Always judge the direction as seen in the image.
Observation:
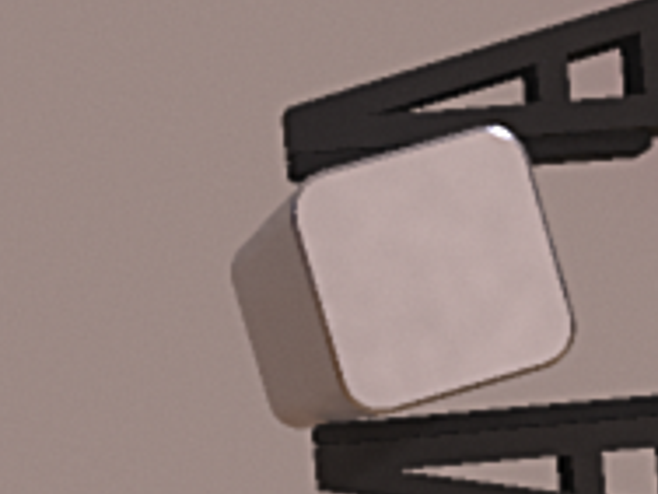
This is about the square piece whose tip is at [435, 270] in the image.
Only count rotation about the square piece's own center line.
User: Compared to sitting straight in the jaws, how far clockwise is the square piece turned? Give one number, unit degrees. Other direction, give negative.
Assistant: -11.4
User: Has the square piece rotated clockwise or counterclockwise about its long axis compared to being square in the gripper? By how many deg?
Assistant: Counterclockwise, 11.4°
